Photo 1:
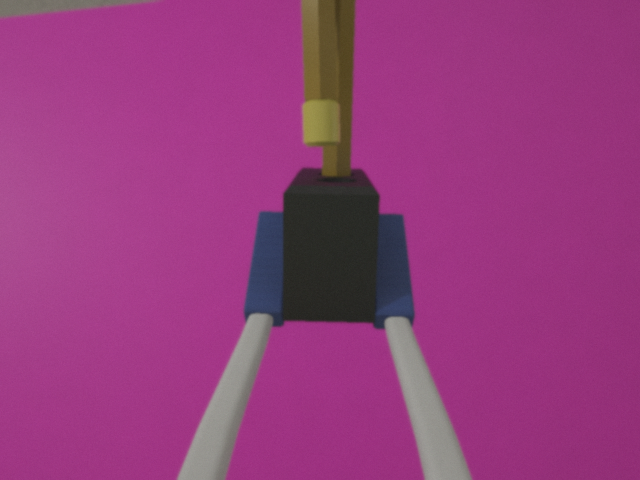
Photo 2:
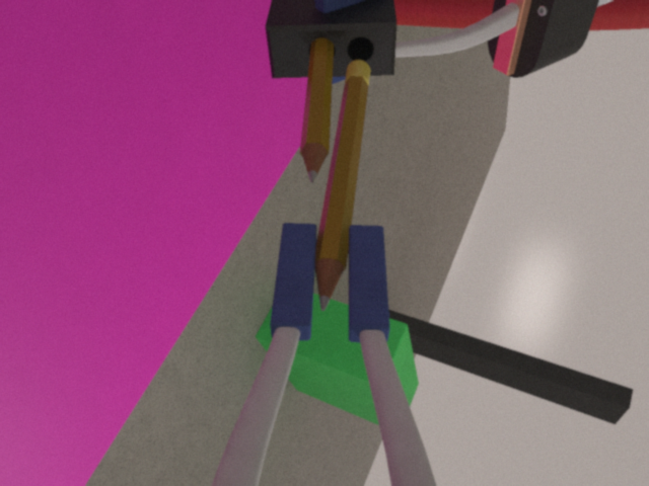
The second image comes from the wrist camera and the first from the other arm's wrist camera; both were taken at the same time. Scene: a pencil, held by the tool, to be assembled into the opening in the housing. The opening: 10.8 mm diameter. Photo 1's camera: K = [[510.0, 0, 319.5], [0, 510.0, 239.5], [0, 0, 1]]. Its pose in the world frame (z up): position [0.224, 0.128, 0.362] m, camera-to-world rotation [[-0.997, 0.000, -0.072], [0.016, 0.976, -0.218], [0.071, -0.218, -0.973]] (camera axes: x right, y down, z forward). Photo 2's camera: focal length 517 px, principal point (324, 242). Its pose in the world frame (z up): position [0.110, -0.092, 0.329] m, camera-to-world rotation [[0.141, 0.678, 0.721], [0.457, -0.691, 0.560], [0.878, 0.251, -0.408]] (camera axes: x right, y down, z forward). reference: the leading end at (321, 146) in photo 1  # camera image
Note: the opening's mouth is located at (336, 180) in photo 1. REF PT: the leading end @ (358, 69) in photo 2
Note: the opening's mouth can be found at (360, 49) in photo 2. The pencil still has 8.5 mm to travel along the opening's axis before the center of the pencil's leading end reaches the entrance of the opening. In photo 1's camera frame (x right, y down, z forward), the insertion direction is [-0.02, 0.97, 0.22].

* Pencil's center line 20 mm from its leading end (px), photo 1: (319, 65)
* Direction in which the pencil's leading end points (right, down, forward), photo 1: [0.03, 0.99, 0.13]
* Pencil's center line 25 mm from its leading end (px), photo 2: (353, 106)
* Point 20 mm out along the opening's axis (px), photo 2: (361, 75)
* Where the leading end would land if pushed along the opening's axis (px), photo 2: (358, 59)
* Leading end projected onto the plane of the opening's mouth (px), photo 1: (321, 179)
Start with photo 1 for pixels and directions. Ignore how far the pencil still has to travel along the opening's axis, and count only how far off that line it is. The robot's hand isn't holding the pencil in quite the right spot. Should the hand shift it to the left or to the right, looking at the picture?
It should shift it to the right.
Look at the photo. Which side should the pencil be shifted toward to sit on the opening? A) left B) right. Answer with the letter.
B
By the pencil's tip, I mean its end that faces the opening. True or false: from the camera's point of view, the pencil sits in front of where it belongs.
False
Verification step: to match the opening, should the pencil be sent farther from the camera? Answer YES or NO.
NO
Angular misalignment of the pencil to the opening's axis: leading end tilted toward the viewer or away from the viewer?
Toward
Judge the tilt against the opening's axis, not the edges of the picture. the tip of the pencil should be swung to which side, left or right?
left
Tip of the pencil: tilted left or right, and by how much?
Right by 3°
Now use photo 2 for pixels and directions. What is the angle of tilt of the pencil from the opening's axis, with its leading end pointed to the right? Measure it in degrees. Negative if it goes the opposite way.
5
